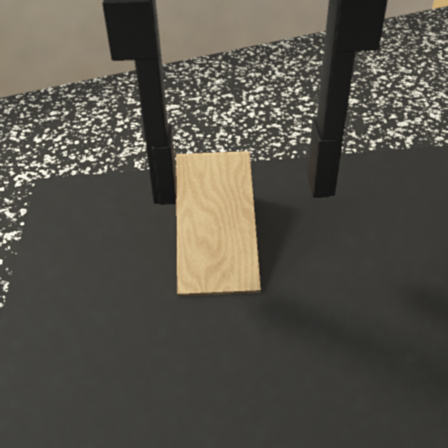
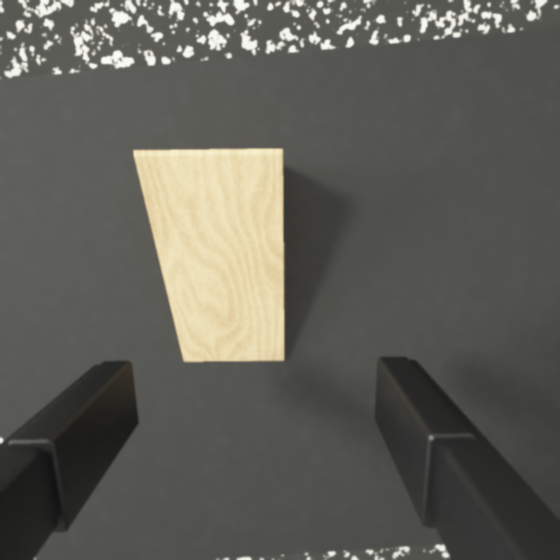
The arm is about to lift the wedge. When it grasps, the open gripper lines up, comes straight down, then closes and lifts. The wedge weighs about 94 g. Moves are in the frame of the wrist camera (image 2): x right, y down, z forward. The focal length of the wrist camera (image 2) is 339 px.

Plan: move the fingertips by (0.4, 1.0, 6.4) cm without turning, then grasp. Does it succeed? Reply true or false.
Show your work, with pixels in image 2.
Open fingertips: (194, 372) and (350, 370)
Their height above the table: 1.5 cm
Way in: clear.
Between the pads: nothing. They close 0.7 cm short of it.
Answer: false

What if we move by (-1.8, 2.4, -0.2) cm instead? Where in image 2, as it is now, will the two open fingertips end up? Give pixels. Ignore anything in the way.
(81, 463) and (325, 460)

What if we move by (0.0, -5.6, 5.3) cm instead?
(180, 249) and (346, 246)

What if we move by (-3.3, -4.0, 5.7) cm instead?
(120, 280) and (282, 278)

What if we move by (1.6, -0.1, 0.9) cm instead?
(187, 381) and (410, 378)

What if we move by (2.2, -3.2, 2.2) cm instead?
(210, 298) and (412, 295)

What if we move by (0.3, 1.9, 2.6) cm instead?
(167, 416) and (364, 413)
